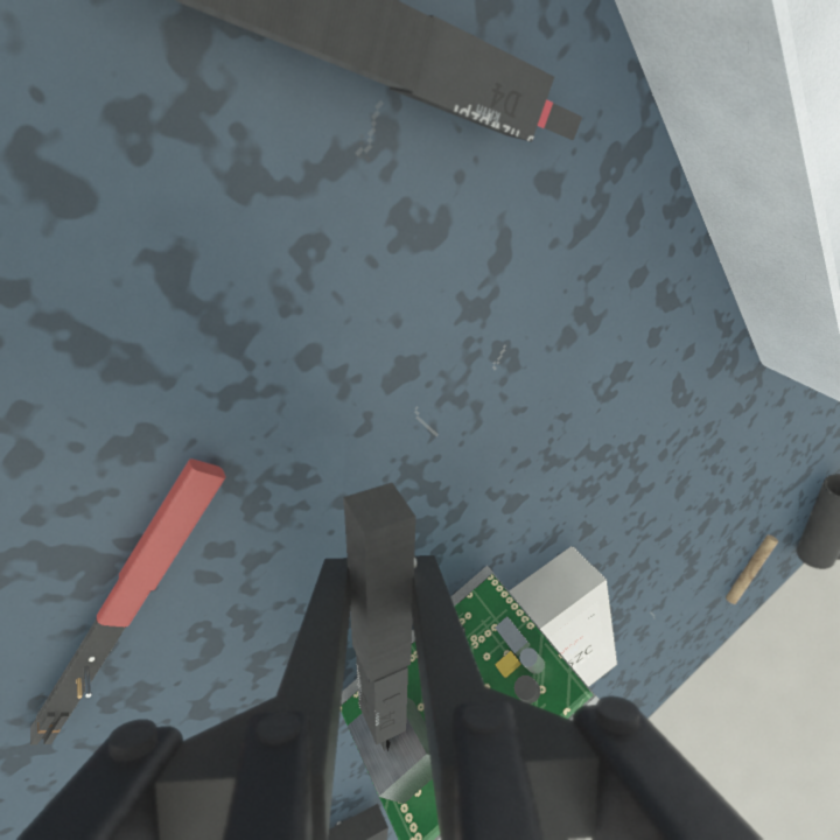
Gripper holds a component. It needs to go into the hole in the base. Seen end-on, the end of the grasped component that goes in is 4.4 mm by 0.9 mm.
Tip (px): [382, 743]
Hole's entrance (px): [385, 739]
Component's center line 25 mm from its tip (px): [381, 689]
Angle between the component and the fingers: 63 deg
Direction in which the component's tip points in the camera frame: [-0.03, 0.82, 0.57]
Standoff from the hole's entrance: 1 mm
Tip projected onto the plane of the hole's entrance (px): [383, 744]
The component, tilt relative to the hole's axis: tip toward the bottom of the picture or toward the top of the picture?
Down
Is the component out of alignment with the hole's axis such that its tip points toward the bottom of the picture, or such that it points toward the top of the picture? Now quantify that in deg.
24 deg down
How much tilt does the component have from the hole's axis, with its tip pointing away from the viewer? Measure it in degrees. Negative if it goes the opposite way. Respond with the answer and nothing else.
20
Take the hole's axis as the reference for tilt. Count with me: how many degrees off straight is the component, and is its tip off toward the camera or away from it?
20 degrees, away from the camera.
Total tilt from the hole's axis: 31 deg
